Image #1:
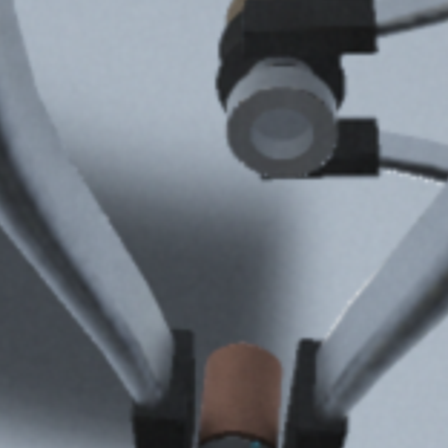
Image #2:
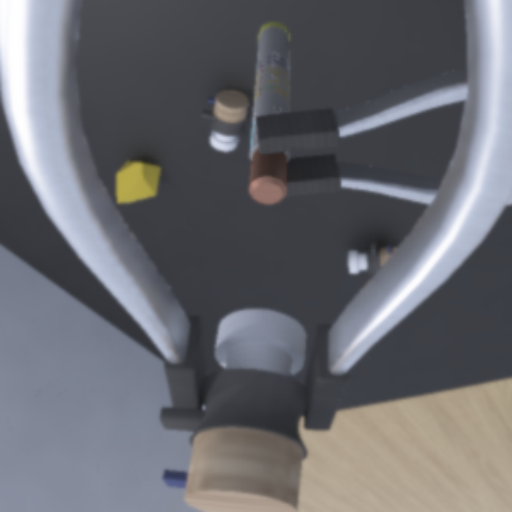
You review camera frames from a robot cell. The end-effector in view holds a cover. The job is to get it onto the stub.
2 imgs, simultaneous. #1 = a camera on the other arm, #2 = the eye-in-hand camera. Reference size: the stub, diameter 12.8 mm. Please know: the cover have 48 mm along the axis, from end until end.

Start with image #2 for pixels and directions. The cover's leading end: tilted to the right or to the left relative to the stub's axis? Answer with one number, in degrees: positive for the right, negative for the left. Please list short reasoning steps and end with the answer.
Leading end at (262, 332)
30 mm back along its center line: (249, 436)
If it were straight, that would be at (255, 435)
The difference has a component of 5.7 px to the left
At about 4.08 px/mm, that's 5.7 / 4.08 = 1.4 mm
Its rear end leans asin(1.4 / 30) = 3° that way, so its leading end points to the right
=> +3

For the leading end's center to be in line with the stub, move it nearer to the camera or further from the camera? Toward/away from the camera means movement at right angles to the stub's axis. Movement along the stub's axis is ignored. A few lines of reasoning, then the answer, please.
Image #2: leading end at (262, 332), stub at (267, 193)
Image #1: leading end at (281, 134), stub at (244, 362)
Let g be the gap along the axis, d the offset away from image #2's camera, and s the offset to the right in image #2
s ≈ 0.6 mm
In image #2 it looks 37.2 mm out along the axis: 0.68 g + 0.73 d = 37.2
In image #1 it looks 4.3 mm across the axis (right is positive): -0.99 d - 0.14 s = 4.3
Solving: g = 59.5 mm, d = -4.4 mm
=> Further

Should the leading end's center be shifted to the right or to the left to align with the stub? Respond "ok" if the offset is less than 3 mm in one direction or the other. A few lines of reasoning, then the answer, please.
Leading end at (262, 332), stub at (267, 193)
Gap along the axis ≈ 59.6 mm
Pushed straight on, it lands at (270, 183)
Its miss has a component of 1.9 px to the right
Scale that way ≈ 2.98 px/mm
Offset = 1.9 / 2.98 = 0.6 mm
=> ok

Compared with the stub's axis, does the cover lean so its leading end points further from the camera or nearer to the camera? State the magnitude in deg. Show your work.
Leading end at (262, 332)
30 mm back along its center line: (249, 436)
If it were straight, that would be at (255, 435)
The difference has a component of 1.8 px further from the camera
At about 1.58 px/mm, that's 1.8 / 1.58 = 1.1 mm
Its rear end leans asin(1.1 / 30) = 2° that way, so its leading end points nearer to the camera
=> 2 degrees nearer
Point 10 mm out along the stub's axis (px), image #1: (248, 316)
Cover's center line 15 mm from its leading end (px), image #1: (281, 95)
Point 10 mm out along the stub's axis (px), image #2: (266, 213)
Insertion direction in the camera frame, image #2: [0.10, -0.86, 0.50]
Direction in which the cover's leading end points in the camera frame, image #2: [0.15, -0.87, 0.47]
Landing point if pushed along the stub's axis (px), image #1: (270, 359)

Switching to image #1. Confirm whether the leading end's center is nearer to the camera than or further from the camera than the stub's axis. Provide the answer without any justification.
Nearer

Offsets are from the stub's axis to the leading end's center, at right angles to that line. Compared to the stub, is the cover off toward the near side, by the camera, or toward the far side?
Toward the near side, 1.2 mm.

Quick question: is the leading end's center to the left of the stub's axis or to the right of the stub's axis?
Right

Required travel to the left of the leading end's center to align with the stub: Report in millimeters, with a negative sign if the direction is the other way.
+4.3
